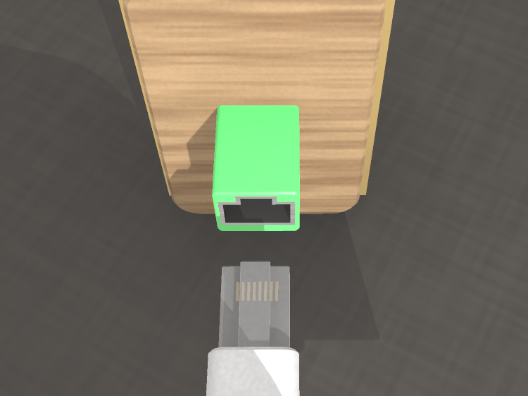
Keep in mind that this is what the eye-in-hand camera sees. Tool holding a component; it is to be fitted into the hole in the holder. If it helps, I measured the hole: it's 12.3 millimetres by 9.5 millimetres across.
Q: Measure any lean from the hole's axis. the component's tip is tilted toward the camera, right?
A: yes
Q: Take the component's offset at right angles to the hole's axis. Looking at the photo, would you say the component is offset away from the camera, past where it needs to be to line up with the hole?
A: No
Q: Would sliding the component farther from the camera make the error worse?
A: No
